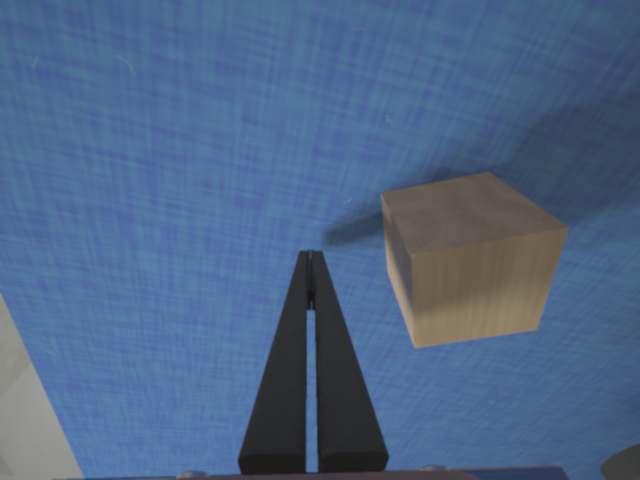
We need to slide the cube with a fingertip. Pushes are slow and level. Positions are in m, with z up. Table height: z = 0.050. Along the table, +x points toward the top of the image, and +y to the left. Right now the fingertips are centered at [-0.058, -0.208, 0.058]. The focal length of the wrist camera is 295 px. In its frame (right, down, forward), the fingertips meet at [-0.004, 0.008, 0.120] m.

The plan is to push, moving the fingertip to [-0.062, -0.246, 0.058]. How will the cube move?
It slides, and turns counterclockwise by about 10° (seen from above).
